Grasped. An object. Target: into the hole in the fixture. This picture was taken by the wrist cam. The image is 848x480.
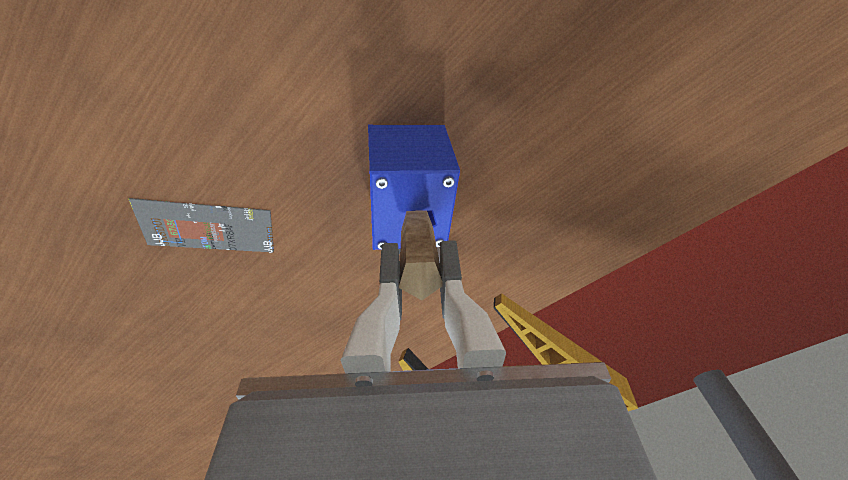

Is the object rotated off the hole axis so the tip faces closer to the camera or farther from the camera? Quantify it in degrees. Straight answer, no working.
23° farther
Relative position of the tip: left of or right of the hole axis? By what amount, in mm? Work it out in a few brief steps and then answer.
Tip at (417, 223), hole at (421, 221)
Gap along the axis ≈ 6.9 mm
Pushed straight in, it lands at (415, 214)
Its miss has a component of 4.2 px left
Scale that way ≈ 1.87 px/mm
Offset = 4.2 / 1.87 = 2.2 mm
Answer: 2.2 mm left
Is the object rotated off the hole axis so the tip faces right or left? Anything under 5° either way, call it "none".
none
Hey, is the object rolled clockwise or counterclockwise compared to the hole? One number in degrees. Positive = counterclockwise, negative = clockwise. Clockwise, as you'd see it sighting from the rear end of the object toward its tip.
4
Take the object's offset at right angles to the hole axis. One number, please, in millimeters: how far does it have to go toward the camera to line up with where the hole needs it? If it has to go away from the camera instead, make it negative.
-5.6 mm
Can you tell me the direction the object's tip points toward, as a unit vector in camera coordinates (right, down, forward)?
[-0.04, -0.38, 0.92]
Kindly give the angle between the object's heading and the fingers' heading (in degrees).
21
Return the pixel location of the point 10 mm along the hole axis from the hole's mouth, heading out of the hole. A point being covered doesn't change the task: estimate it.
(423, 234)
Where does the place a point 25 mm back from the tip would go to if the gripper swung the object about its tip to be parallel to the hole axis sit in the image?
(423, 259)
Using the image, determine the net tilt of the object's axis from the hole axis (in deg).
23
